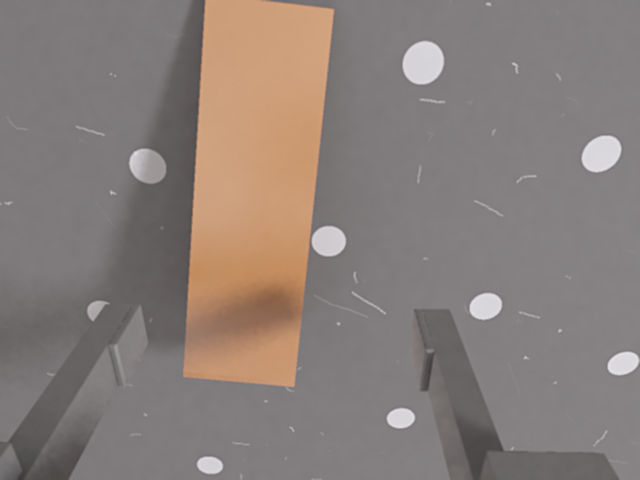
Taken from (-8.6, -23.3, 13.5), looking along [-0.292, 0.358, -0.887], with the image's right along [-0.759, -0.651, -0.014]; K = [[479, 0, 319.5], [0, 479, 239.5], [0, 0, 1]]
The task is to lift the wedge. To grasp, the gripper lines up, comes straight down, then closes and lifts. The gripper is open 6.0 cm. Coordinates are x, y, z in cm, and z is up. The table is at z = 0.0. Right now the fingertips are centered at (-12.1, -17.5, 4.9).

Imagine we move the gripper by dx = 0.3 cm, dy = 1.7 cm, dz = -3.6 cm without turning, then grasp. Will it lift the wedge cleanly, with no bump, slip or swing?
Yes.

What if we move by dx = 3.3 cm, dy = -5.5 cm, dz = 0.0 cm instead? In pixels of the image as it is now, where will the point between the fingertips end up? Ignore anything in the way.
(328, 19)

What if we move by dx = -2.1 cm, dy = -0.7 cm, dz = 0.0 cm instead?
(365, 356)

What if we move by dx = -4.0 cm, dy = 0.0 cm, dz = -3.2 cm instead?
(388, 329)

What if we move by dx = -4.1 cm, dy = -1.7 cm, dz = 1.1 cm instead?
(471, 410)
